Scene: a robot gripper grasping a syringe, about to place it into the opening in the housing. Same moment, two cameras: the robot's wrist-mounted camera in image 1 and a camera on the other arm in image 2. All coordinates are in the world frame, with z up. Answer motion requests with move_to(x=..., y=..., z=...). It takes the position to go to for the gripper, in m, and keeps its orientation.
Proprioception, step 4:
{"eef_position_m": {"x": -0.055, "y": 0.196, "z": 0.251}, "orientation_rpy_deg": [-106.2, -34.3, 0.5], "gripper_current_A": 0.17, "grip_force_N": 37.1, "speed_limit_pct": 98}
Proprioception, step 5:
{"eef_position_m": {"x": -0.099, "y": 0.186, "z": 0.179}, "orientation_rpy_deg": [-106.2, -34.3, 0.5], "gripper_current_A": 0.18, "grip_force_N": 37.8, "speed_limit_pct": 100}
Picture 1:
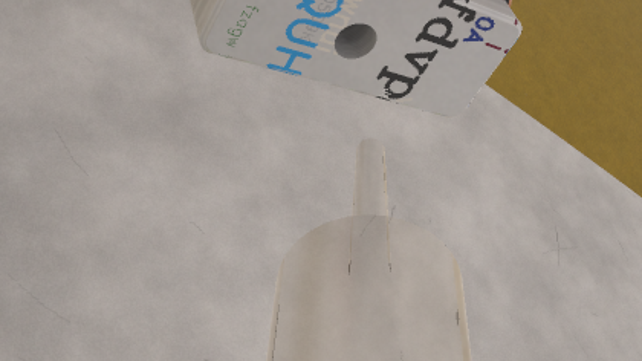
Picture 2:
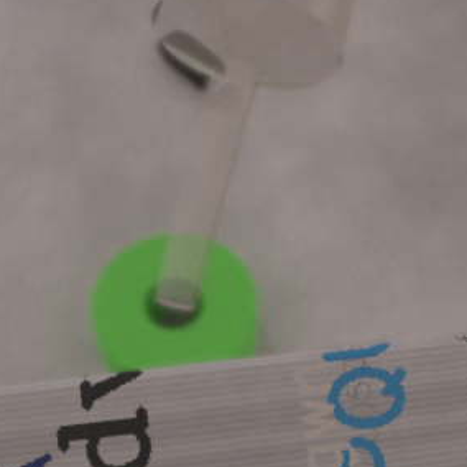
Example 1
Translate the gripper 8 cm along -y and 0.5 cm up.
move_to(x=-0.099, y=0.106, z=0.184)
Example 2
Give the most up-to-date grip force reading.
37.8 N
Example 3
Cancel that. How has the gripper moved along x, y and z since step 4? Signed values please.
{"x": -0.044, "y": -0.010, "z": -0.072}
